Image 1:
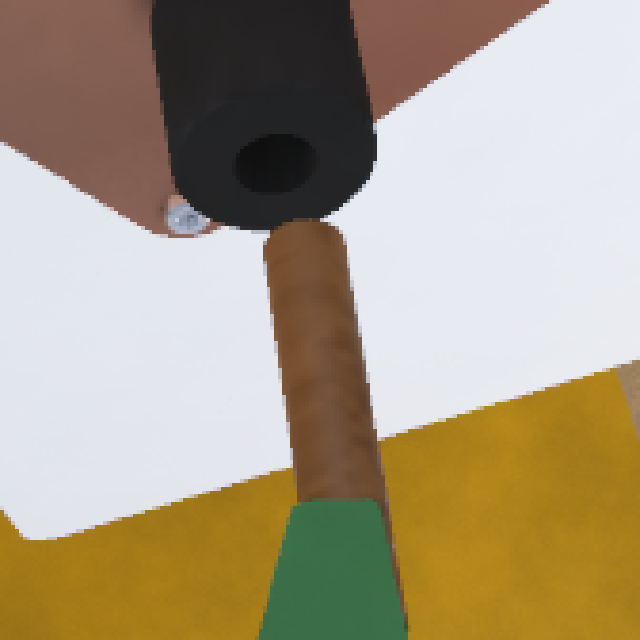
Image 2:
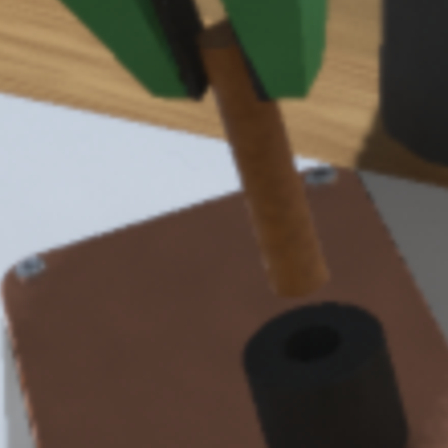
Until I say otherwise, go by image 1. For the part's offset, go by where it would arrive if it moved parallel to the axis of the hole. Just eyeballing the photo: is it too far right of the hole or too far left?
It's too far right.
